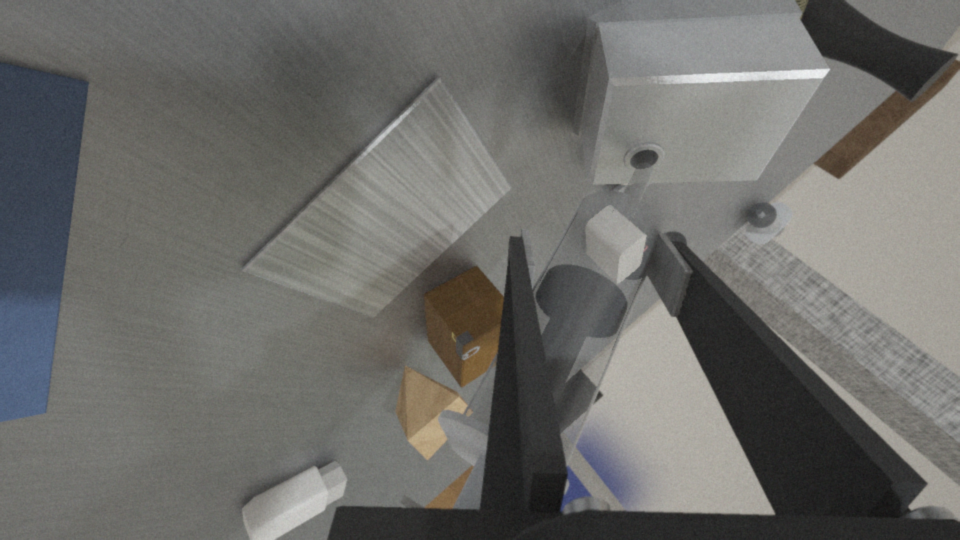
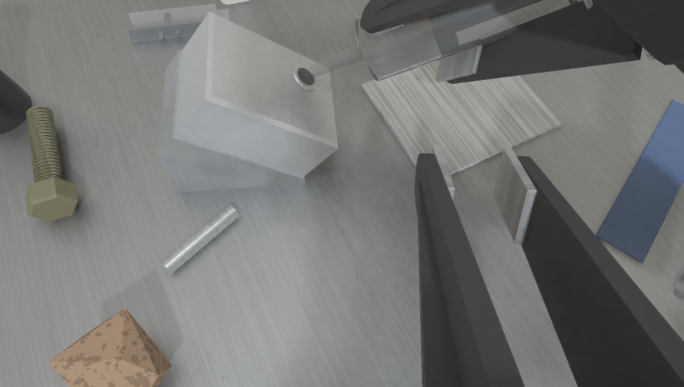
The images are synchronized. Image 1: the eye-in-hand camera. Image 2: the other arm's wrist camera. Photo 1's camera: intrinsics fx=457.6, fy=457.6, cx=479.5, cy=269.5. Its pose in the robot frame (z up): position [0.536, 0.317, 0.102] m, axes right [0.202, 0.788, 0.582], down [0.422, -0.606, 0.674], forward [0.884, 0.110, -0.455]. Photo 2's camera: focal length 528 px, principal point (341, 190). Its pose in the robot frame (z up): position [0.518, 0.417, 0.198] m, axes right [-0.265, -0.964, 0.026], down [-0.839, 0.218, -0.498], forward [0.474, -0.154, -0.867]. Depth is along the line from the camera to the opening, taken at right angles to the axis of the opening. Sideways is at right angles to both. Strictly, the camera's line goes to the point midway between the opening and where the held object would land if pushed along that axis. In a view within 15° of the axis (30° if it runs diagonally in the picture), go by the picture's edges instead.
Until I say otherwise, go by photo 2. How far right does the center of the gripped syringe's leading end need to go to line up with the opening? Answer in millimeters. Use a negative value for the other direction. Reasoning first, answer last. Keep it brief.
Tip at (312, 71), opening at (306, 76)
Gap along the axis ≈ 3.6 mm
Pushed straight in, it lands at (306, 76)
Its miss has a component of 0.6 px right
Scale that way ≈ 2.71 px/mm
Offset = 0.6 / 2.71 = 0.2 mm
So: -0.2
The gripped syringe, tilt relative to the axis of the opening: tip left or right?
Left
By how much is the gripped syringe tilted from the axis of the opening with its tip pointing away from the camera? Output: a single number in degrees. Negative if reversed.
-15
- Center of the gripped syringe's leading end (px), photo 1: (645, 168)
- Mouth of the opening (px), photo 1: (644, 159)
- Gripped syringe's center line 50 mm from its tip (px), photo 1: (579, 303)
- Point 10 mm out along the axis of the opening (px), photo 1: (649, 185)
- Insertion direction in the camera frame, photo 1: [0.02, -0.85, 0.52]
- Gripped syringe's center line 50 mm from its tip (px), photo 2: (442, 22)
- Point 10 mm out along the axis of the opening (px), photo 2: (321, 60)
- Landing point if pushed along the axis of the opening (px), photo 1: (643, 159)
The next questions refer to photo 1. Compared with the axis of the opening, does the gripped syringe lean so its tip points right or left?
Right
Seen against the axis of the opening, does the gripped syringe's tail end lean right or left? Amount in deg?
Left, 25°
